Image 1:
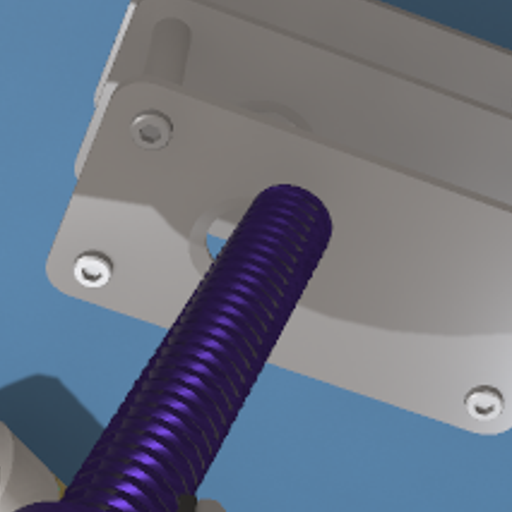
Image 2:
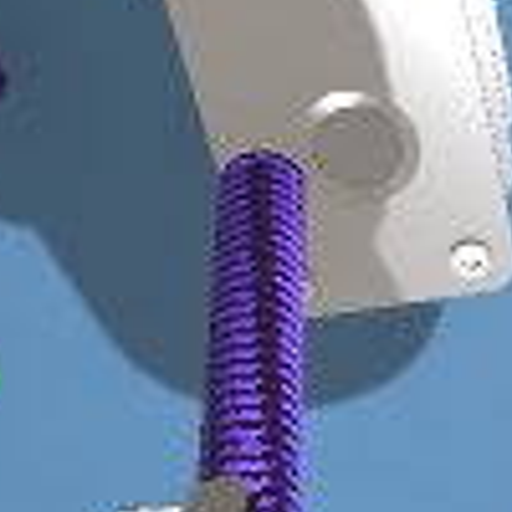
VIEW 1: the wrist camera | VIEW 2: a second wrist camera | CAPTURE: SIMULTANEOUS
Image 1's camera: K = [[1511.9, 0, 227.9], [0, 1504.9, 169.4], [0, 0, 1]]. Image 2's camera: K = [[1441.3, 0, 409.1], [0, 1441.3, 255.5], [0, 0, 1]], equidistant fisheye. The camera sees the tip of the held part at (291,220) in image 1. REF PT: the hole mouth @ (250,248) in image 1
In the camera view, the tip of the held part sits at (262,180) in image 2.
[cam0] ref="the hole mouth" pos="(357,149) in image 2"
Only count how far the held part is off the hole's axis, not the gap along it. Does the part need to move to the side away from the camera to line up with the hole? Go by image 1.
Yes

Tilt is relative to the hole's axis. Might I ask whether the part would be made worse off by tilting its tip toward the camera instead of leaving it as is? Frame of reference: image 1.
No

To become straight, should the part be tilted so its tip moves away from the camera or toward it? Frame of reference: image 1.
It should be tilted so its tip moves toward the camera.

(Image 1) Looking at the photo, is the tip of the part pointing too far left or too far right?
It's pointing too far right.

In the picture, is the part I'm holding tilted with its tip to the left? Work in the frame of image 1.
No

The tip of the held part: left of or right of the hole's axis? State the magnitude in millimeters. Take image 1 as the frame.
4 mm right

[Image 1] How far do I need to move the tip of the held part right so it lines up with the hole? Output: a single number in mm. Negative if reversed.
-4
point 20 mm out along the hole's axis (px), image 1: (239,356)
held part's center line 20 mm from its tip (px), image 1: (234,317)
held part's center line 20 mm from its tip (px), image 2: (256,313)
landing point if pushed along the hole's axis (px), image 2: (270,153)
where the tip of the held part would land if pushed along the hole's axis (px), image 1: (293,187)

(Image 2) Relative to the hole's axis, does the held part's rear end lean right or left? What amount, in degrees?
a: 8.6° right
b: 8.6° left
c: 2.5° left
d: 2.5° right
a

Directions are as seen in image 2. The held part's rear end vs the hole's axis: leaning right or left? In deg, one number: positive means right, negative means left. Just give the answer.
8.6

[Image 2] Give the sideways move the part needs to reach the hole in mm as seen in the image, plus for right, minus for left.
+10 mm

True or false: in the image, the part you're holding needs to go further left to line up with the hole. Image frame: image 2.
False
